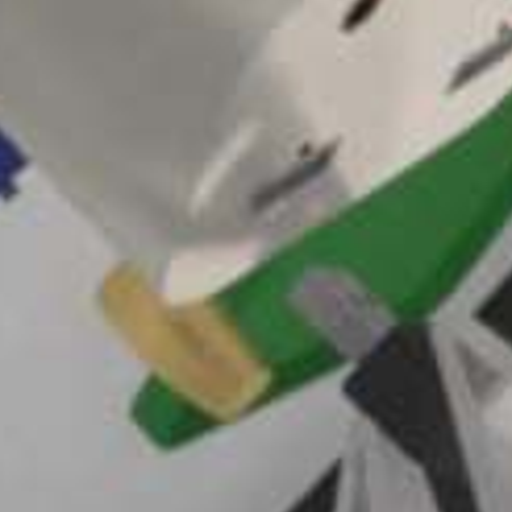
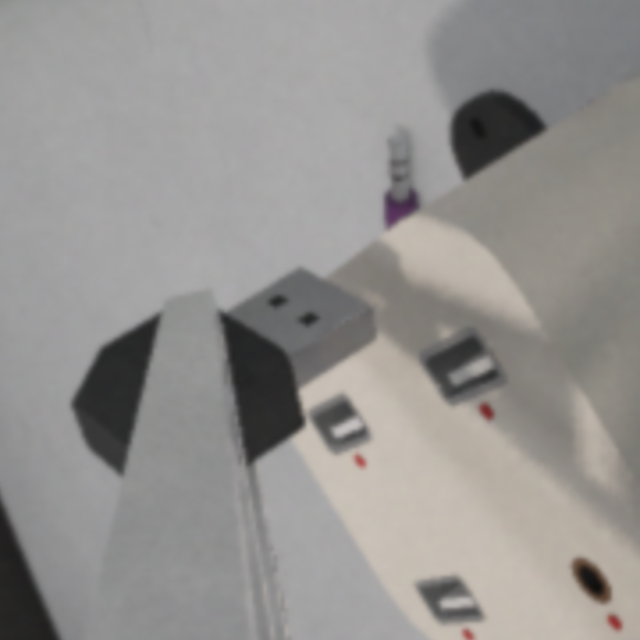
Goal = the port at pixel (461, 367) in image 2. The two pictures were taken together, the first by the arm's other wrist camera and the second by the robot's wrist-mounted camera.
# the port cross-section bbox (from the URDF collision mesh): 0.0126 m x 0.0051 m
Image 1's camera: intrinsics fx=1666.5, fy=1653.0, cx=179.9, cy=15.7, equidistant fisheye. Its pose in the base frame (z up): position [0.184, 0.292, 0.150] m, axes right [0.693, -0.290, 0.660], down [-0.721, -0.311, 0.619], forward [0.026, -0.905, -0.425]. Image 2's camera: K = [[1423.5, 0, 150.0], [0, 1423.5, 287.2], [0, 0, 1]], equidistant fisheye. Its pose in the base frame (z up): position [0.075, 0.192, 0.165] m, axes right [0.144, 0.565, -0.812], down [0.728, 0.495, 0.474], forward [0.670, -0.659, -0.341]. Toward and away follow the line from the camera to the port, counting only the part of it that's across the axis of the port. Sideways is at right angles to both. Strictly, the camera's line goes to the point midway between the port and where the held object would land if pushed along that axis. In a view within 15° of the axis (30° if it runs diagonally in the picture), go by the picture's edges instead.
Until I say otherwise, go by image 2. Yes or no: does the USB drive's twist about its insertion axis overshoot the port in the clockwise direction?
Yes
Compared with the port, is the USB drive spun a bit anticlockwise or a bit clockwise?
clockwise
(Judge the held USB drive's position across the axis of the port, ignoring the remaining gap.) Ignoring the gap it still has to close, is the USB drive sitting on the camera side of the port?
No
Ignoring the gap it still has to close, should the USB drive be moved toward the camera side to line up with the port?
Yes
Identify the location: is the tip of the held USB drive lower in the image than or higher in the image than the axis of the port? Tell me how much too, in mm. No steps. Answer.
Higher, 12.9 mm
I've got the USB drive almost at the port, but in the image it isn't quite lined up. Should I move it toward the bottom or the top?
bottom
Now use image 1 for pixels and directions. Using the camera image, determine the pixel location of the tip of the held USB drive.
x=315, y=282
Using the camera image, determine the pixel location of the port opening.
x=292, y=179
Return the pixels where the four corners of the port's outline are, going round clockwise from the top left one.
x=257, y=189, x=336, y=141, x=324, y=170, x=246, y=218
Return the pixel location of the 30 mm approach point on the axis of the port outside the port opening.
x=487, y=364
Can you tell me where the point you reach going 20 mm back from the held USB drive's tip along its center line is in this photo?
x=438, y=400
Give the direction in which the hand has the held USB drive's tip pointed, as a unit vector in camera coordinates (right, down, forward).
[-0.66, -0.62, 0.42]
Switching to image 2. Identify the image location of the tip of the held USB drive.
x=339, y=301
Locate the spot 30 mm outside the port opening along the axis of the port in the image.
x=236, y=520
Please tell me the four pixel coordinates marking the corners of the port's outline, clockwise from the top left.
x=423, y=360, x=474, y=333, x=501, y=376, x=448, y=399
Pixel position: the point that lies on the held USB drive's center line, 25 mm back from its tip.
x=144, y=422
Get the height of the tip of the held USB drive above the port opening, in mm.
7.1 mm
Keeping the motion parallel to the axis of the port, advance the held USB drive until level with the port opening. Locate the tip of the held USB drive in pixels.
x=389, y=269
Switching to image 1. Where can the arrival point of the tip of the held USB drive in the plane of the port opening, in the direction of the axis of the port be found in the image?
x=273, y=241
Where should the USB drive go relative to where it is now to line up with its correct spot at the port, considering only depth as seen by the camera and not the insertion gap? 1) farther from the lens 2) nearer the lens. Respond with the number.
2
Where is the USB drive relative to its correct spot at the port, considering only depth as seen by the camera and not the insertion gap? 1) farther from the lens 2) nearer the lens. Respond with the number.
1
